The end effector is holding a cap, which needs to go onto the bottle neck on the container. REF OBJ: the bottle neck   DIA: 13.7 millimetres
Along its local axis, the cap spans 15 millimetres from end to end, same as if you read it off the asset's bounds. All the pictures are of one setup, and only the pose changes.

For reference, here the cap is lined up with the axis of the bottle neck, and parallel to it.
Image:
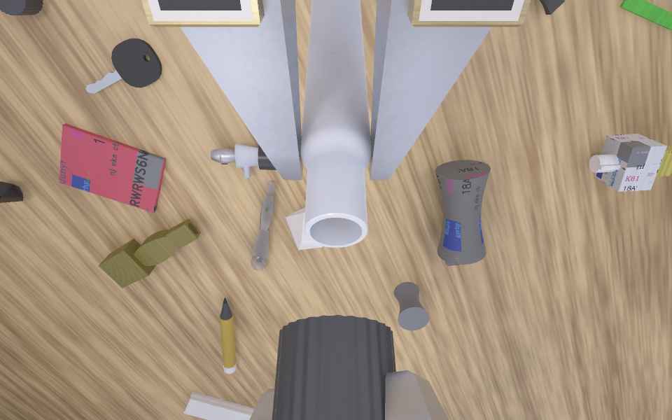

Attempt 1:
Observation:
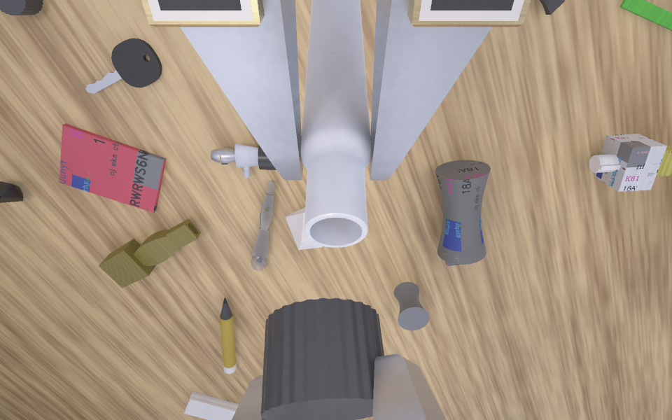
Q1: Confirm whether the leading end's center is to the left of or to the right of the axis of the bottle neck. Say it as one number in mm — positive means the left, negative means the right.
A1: 2.4
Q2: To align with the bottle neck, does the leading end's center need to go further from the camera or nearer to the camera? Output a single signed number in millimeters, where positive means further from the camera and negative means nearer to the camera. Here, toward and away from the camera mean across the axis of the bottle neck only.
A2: 1.3
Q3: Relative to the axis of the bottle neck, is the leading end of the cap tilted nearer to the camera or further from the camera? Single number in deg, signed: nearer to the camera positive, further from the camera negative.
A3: -2
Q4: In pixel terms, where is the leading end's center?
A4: (322, 322)
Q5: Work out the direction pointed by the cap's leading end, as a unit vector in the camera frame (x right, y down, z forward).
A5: [-0.06, -0.79, 0.61]

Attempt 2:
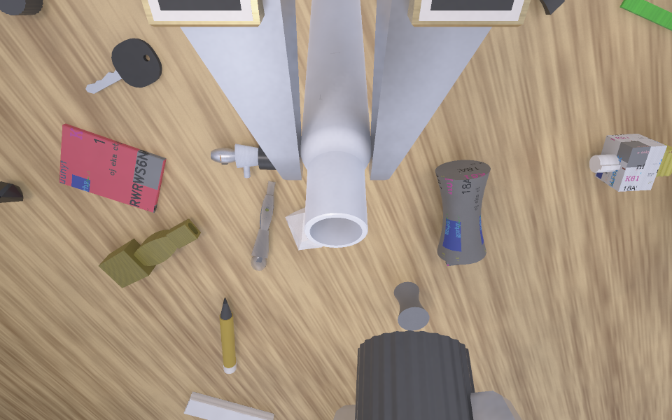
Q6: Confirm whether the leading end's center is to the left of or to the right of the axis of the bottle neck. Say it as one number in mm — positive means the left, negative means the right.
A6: -13.7
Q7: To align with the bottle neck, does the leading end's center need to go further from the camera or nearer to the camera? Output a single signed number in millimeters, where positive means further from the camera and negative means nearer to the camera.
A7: -6.0
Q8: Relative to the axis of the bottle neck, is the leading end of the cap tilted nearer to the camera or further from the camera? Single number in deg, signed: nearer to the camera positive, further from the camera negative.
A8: -6
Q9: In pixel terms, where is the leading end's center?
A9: (412, 353)
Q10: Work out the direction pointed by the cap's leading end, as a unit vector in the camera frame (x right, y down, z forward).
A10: [0.08, -0.75, 0.66]

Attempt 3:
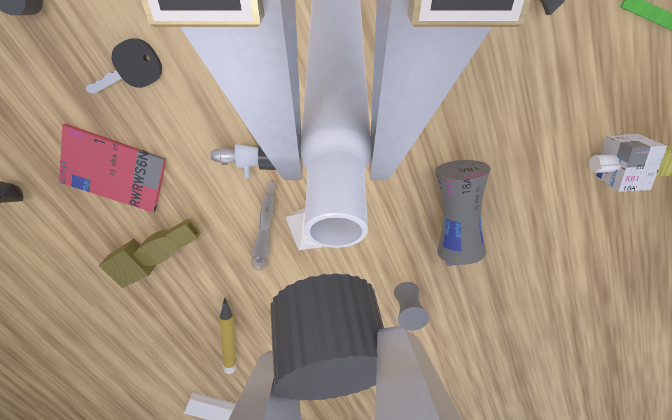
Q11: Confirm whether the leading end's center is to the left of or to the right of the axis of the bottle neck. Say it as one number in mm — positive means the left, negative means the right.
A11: 2.4
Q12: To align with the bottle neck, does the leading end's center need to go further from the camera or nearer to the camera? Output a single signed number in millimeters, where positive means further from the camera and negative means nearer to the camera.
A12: -1.5
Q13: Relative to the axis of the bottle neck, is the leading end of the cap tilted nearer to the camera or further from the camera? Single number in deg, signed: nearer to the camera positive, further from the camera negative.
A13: -6
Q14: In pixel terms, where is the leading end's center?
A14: (323, 302)
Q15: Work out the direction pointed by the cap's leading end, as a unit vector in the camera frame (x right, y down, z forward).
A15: [-0.16, -0.74, 0.66]

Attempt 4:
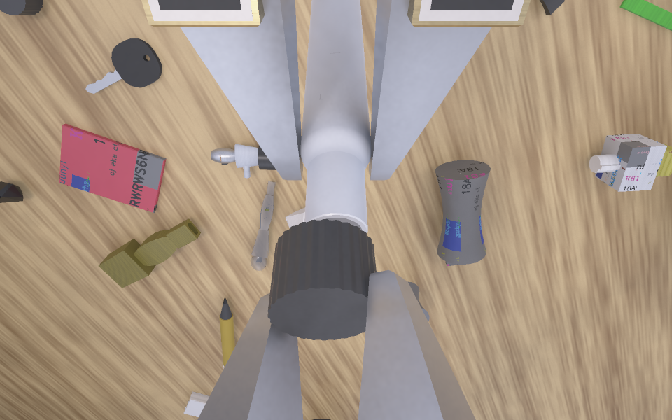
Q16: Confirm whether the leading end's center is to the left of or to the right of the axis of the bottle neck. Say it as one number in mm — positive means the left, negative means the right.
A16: 2.3
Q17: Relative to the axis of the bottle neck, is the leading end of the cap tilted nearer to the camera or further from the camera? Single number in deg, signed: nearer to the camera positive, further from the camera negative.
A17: -7
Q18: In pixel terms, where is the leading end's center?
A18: (324, 251)
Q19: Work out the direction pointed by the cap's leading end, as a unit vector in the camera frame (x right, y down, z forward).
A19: [-0.01, -0.74, 0.67]

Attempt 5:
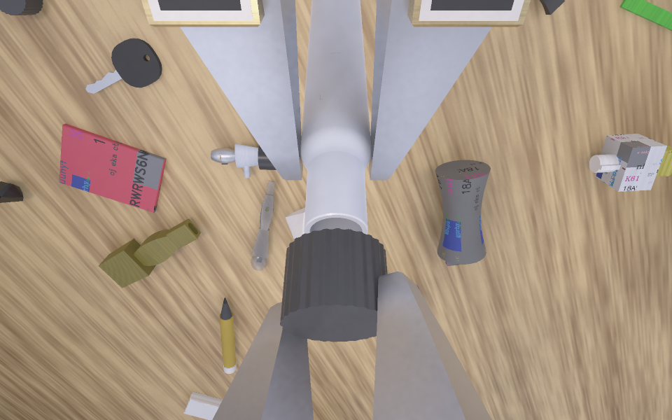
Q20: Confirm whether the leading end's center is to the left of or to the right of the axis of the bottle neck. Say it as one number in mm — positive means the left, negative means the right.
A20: 0.0
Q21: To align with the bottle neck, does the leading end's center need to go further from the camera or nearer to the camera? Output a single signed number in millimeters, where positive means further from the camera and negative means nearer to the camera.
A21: 0.0
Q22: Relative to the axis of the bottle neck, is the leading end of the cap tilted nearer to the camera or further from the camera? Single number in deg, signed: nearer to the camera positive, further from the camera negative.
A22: 0
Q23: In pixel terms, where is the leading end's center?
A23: (335, 254)
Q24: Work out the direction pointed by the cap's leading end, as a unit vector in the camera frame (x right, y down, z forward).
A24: [0.00, -0.82, 0.58]

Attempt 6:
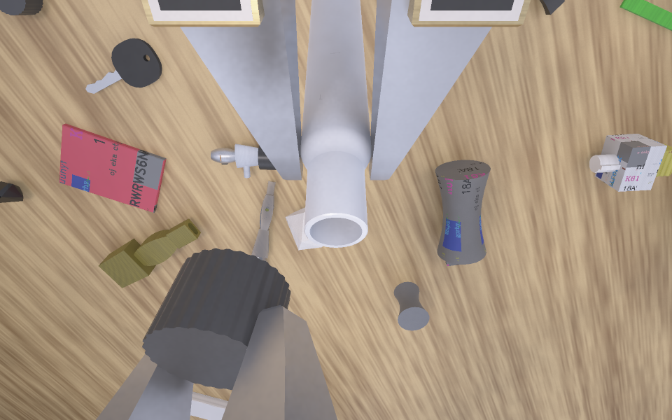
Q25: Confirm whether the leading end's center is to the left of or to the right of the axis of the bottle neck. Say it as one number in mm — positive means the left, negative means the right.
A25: 18.6
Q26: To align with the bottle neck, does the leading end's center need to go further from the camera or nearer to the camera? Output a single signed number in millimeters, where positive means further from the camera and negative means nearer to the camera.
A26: 1.2
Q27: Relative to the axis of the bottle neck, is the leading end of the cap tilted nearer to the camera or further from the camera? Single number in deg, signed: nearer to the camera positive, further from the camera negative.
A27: -11
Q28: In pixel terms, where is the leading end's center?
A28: (236, 285)
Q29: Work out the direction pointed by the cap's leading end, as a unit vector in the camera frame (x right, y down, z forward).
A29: [0.11, -0.67, 0.73]

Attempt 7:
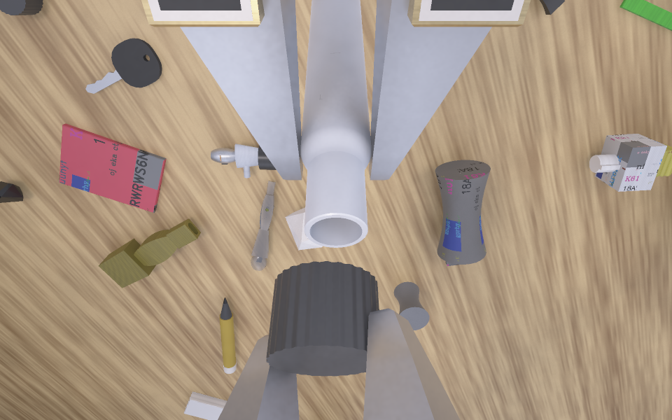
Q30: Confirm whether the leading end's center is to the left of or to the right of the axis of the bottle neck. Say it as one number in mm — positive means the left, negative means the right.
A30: 1.9
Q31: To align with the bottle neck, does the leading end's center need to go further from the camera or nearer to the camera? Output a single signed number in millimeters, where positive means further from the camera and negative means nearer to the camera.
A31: -1.3
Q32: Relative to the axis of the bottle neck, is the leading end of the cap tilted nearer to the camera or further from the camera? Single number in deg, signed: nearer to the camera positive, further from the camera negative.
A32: -1
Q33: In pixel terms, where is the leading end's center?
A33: (326, 285)
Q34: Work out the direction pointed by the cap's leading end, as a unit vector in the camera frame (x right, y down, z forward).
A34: [0.01, -0.81, 0.59]
